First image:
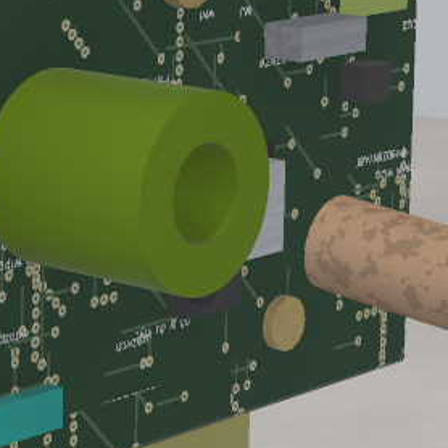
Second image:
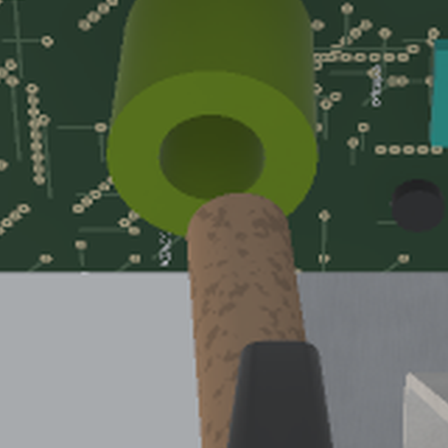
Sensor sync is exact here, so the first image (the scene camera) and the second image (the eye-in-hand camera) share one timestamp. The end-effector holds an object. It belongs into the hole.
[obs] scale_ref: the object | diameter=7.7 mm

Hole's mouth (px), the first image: (206, 194)
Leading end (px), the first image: (333, 241)
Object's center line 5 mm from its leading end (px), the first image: (386, 258)
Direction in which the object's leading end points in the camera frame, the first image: [-0.68, -0.21, 0.70]
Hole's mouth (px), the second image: (212, 158)
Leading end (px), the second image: (237, 233)
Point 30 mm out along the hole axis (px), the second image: (194, 447)
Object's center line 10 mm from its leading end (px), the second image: (248, 329)
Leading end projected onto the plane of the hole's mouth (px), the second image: (241, 140)
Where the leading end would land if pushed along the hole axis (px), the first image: (219, 219)
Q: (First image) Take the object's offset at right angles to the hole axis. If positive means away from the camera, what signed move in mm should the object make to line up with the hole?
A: -2.4 mm
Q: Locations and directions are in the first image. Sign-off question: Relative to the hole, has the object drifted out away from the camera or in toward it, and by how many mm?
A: Out away from the camera, 2.4 mm
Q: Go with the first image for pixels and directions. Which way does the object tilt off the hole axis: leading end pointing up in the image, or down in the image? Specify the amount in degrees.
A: 5.5° up
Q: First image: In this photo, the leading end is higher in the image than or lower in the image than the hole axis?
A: Lower
